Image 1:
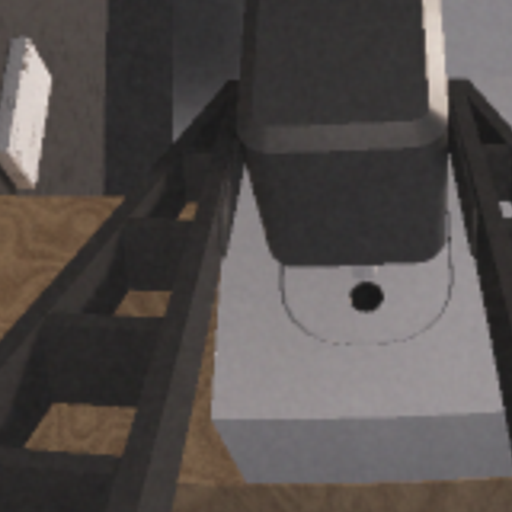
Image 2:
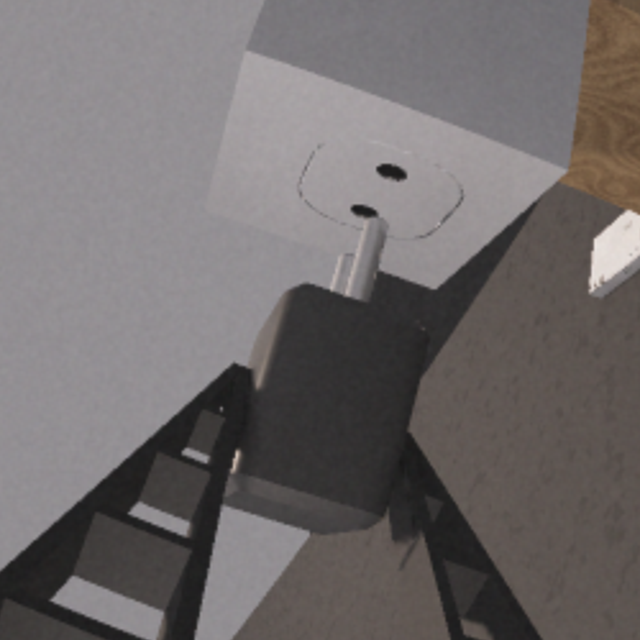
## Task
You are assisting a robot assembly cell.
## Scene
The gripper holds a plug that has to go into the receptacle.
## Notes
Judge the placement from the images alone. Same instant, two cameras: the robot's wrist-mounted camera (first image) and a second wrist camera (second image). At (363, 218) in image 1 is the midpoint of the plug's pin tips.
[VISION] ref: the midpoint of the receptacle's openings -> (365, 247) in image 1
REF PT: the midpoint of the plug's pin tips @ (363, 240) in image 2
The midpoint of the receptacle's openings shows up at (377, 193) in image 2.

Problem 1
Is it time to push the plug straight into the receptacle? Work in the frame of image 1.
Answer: Yes. It's lined up and straight, so guide it straight in.
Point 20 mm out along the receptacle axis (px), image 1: (359, 189)
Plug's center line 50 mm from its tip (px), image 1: (341, 29)
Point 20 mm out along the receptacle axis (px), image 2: (351, 287)
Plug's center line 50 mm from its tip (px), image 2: (289, 500)
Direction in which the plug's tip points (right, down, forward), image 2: [0.28, -0.90, 0.34]
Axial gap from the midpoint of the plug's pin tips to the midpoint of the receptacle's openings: 10.4 mm
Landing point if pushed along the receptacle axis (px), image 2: (376, 193)
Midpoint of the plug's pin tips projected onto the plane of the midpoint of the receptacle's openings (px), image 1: (366, 247)
